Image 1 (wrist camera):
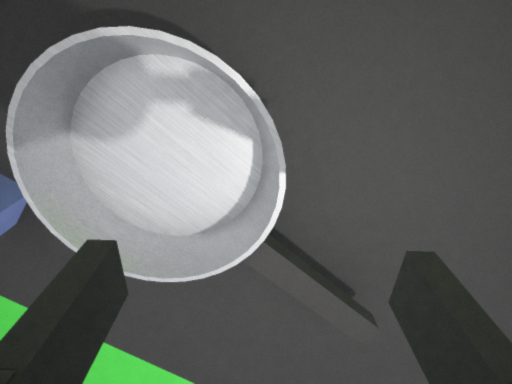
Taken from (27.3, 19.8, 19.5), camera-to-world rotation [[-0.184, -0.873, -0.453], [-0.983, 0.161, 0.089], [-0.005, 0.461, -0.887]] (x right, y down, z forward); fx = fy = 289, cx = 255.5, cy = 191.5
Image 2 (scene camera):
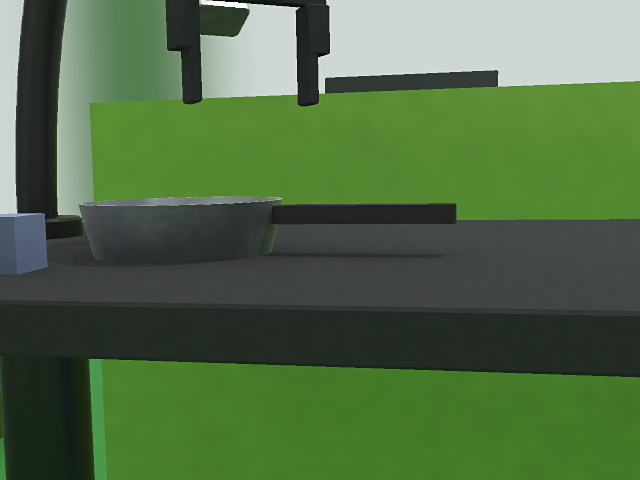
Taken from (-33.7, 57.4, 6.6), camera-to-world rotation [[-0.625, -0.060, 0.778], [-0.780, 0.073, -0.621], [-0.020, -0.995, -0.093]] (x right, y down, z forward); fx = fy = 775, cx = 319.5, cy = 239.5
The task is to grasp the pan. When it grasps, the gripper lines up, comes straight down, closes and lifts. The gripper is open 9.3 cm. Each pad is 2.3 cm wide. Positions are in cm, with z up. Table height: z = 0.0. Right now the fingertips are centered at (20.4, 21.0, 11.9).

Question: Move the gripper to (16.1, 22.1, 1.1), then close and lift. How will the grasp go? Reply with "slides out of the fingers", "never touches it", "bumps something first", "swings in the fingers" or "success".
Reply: swings in the fingers

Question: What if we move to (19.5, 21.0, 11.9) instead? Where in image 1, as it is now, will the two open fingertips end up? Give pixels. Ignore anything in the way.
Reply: (134, 284) and (393, 293)

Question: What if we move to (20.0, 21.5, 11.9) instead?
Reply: (117, 277) and (380, 286)

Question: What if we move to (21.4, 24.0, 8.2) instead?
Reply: (85, 201) and (292, 209)

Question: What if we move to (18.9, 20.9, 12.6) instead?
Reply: (136, 311) and (403, 319)
